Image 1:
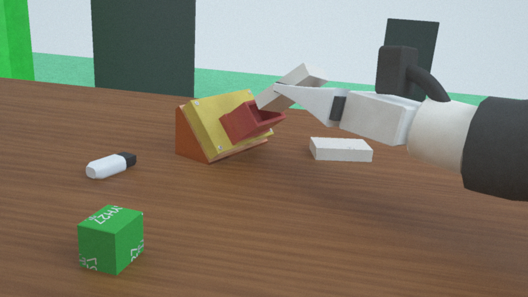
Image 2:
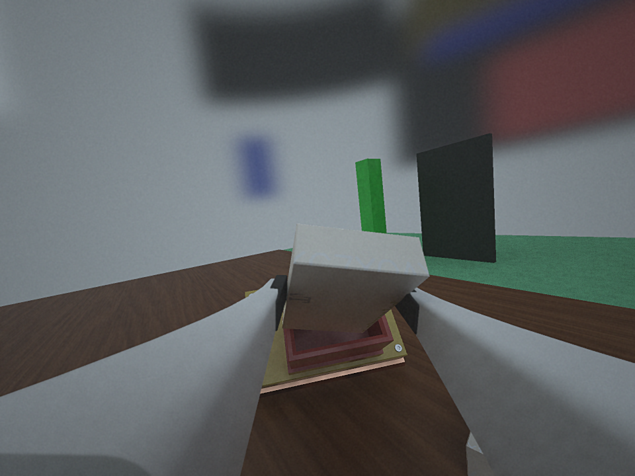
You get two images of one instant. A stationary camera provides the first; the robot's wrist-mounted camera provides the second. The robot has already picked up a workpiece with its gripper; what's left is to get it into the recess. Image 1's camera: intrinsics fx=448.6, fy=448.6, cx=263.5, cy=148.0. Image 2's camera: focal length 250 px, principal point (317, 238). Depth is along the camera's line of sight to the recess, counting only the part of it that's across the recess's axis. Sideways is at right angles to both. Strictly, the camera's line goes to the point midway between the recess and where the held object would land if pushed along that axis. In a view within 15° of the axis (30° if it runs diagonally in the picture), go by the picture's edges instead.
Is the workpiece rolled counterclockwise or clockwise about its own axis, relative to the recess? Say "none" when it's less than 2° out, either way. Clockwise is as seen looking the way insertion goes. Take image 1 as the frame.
clockwise
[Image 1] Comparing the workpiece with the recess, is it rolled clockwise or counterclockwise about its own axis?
clockwise
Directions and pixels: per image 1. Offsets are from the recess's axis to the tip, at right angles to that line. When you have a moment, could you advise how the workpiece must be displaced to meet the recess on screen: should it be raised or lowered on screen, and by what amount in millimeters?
Lowered, 3.5 mm
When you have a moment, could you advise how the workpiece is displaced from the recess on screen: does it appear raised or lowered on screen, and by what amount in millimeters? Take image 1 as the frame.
Raised, 3.5 mm
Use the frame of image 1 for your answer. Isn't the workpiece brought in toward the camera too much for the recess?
Yes
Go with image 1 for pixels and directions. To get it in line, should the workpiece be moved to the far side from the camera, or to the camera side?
To the far side from the camera, 7.7 mm.
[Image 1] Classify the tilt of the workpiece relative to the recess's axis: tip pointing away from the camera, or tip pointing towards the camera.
towards
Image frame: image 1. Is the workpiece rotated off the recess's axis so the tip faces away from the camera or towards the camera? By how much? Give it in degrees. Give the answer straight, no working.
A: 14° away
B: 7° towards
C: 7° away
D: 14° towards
B
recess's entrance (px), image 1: (266, 109)
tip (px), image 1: (267, 105)
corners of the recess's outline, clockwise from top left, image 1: (248, 104), (274, 98), (282, 114), (258, 122)
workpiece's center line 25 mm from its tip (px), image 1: (284, 93)
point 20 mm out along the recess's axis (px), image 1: (278, 101)
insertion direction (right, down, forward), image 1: [-0.67, 0.43, 0.60]
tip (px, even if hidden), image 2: (322, 316)
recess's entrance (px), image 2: (336, 322)
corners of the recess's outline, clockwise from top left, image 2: (290, 311), (371, 296), (383, 333), (296, 351)
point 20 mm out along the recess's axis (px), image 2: (340, 311)
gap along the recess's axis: 9.6 mm
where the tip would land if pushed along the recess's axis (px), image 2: (321, 321)
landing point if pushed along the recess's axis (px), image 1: (261, 109)
